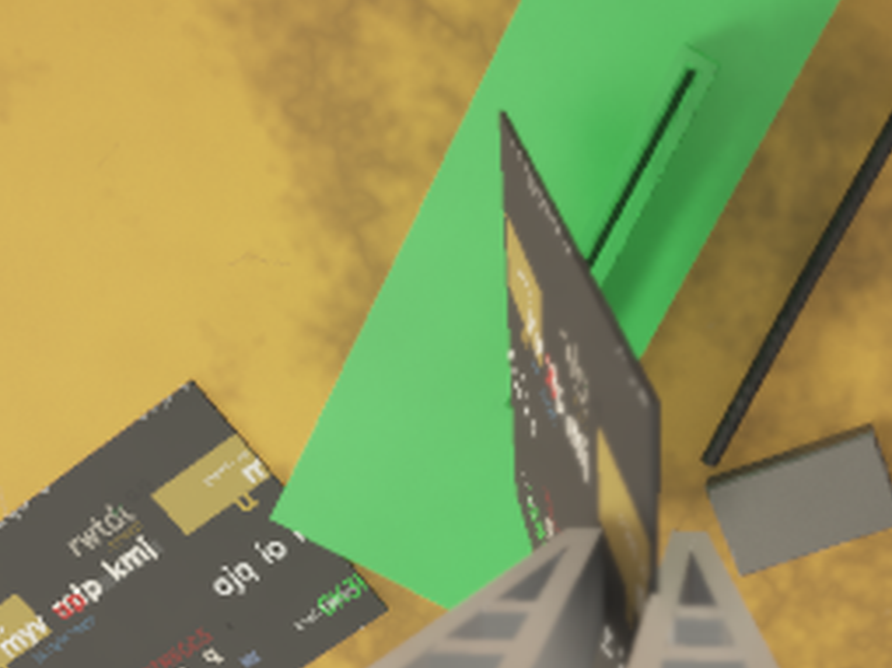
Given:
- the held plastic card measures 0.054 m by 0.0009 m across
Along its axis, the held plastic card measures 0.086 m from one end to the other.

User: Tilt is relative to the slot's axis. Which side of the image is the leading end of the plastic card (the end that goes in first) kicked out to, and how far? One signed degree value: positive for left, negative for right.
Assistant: 18°

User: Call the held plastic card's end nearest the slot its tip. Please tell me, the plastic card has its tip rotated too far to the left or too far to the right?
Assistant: Too far to the left.

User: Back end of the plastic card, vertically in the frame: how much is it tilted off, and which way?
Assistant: 10°, down

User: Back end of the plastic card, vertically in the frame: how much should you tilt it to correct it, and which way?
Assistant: 10°, up

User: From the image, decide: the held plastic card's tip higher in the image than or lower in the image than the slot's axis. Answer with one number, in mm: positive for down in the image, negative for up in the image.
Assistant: 7

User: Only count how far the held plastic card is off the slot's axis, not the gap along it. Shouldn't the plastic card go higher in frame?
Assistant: Yes

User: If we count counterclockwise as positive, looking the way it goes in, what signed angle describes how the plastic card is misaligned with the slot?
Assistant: 28°

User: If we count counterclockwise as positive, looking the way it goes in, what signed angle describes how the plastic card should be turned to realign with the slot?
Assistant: -28°
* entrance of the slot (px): (599, 245)
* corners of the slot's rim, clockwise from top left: (684, 75), (692, 80), (520, 402), (513, 398)
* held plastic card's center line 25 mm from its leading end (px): (539, 392)
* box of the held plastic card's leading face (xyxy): [498, 121, 521, 483]
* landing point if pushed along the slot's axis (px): (528, 294)
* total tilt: 21 degrees
